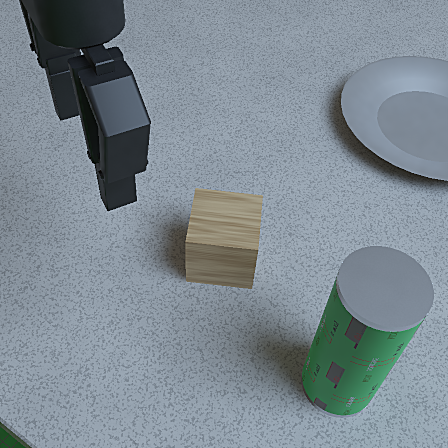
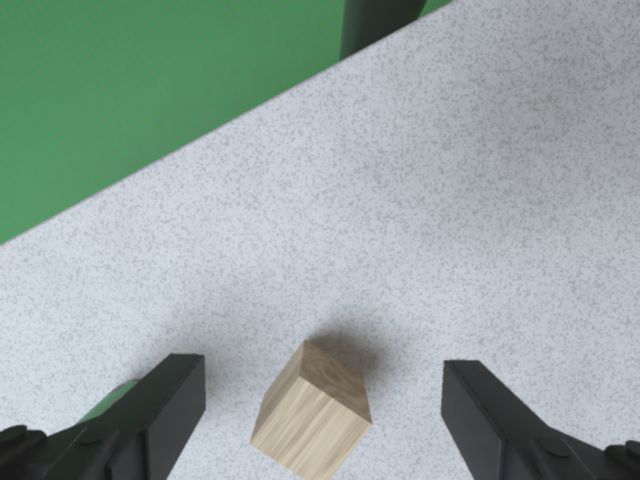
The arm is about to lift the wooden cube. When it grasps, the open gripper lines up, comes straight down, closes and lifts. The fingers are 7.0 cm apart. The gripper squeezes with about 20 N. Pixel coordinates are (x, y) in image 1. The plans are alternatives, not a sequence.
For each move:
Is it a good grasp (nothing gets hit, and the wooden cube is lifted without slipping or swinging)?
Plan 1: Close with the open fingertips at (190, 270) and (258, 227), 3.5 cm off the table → No
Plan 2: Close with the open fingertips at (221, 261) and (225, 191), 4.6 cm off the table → Yes
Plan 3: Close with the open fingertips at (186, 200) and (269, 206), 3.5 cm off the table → Yes
